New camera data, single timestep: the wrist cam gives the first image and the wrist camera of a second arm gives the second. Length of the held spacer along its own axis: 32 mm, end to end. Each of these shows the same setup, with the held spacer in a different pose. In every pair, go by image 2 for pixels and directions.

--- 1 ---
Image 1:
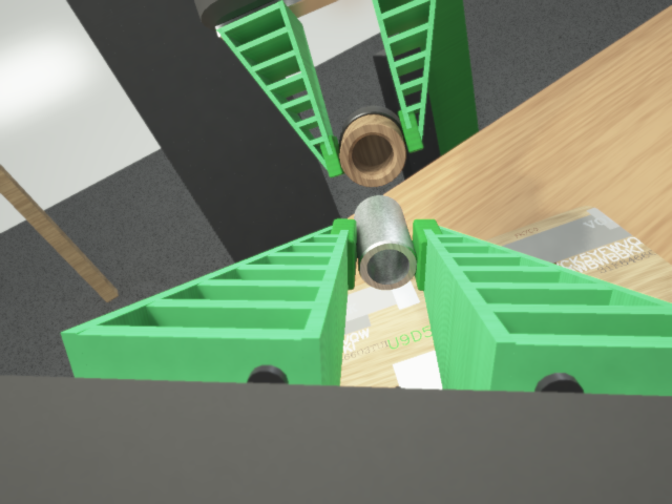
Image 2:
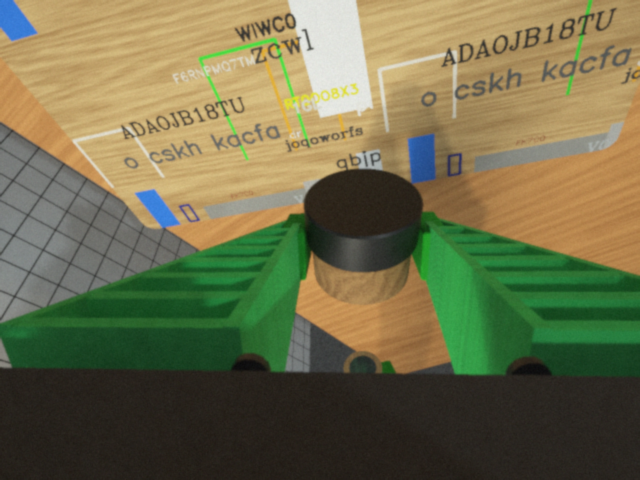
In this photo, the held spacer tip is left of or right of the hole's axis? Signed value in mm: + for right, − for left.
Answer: 1.9
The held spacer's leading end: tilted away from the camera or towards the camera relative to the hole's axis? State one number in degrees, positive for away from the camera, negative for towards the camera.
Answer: -2
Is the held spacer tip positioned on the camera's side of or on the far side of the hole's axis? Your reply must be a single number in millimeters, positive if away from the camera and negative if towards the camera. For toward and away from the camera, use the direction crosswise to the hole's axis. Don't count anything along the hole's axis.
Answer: 0.5
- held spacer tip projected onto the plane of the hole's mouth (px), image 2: (366, 268)

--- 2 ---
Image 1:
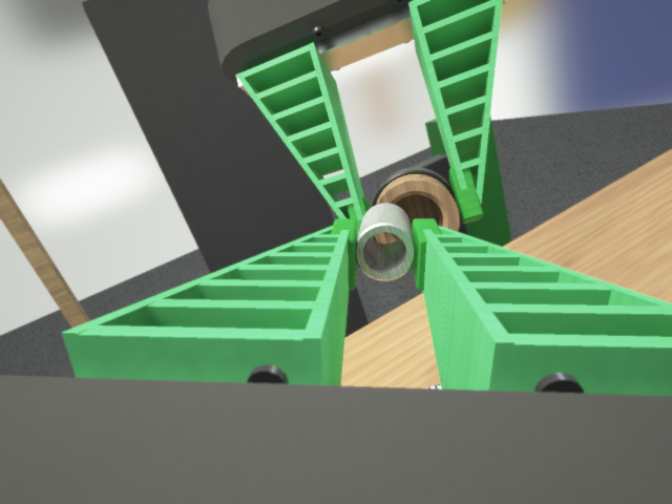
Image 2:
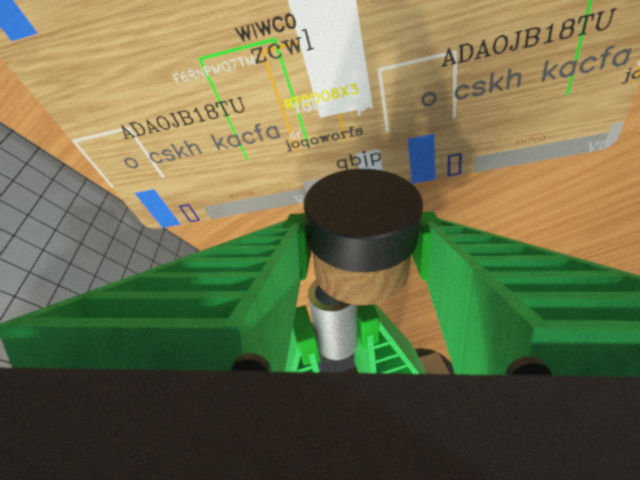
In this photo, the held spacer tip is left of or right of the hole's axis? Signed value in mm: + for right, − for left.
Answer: -10.4
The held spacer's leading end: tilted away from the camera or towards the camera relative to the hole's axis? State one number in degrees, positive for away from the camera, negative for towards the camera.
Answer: -1
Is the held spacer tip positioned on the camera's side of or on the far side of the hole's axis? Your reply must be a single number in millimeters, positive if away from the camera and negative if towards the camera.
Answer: -3.3
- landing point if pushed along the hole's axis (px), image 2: (331, 276)

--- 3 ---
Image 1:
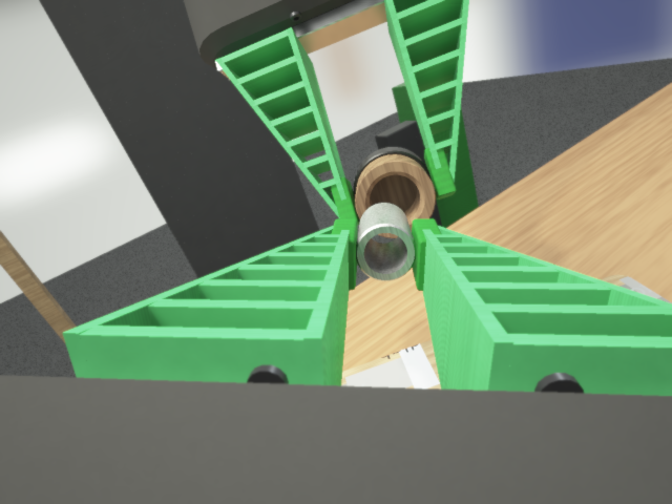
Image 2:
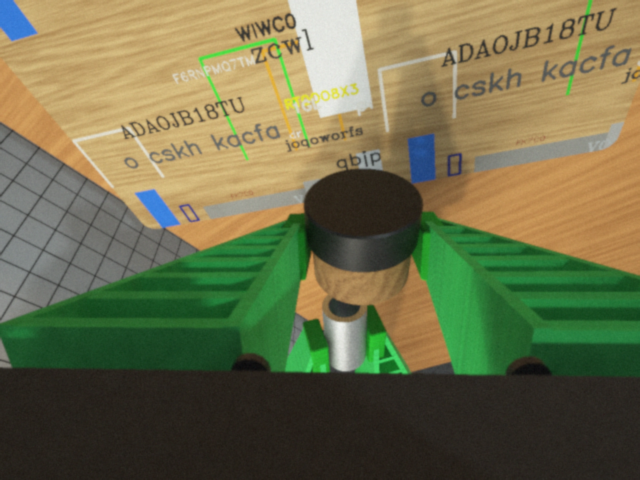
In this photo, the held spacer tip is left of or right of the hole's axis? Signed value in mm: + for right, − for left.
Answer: -6.2
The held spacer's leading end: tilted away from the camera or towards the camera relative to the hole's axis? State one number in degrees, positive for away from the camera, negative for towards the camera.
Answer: 4
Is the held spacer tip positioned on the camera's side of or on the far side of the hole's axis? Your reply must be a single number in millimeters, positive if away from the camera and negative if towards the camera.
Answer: 1.9
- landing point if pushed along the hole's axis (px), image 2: (343, 265)

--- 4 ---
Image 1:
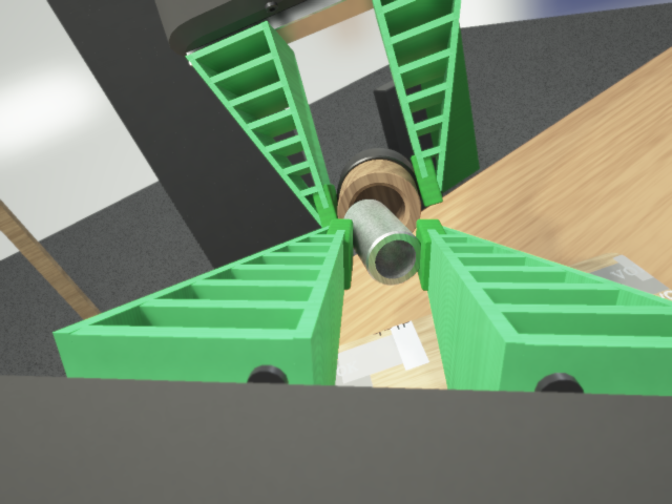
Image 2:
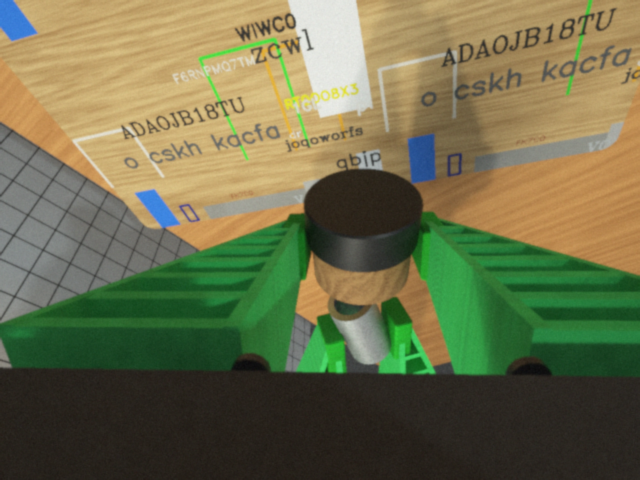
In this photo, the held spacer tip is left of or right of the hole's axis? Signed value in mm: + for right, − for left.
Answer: -3.8
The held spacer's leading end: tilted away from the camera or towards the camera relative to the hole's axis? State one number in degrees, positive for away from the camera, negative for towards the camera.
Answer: -2
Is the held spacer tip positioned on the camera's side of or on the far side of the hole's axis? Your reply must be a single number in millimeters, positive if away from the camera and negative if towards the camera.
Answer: -3.0
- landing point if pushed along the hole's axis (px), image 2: (349, 275)

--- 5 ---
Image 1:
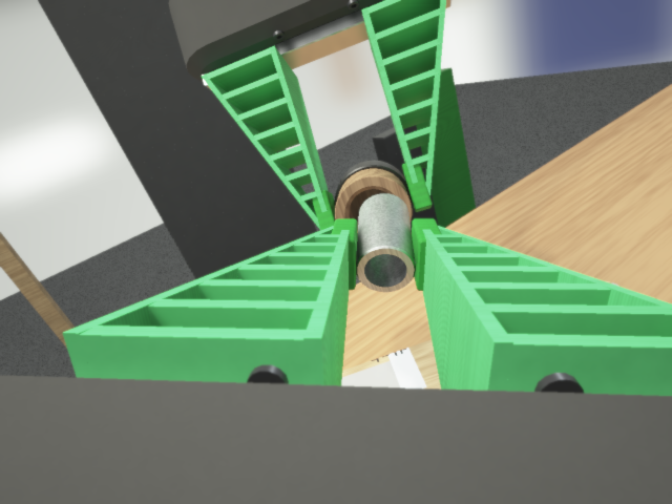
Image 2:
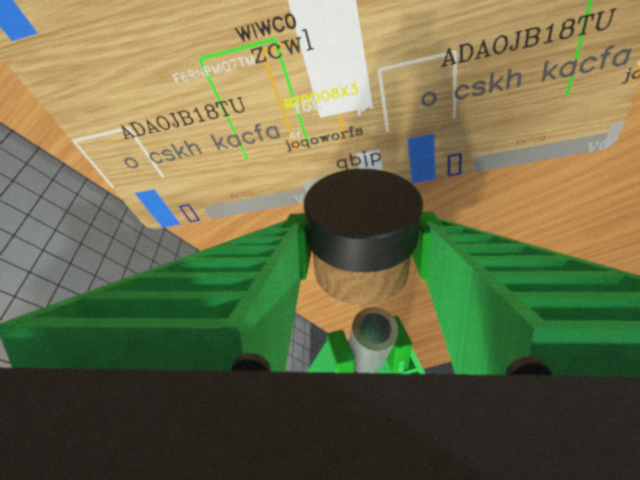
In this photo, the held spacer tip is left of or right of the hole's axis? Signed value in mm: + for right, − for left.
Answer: 6.1
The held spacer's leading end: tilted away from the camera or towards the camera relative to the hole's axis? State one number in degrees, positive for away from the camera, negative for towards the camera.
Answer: -13
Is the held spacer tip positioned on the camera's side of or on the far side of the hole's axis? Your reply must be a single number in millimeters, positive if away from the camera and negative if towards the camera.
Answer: -5.4
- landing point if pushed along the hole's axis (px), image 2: (378, 281)
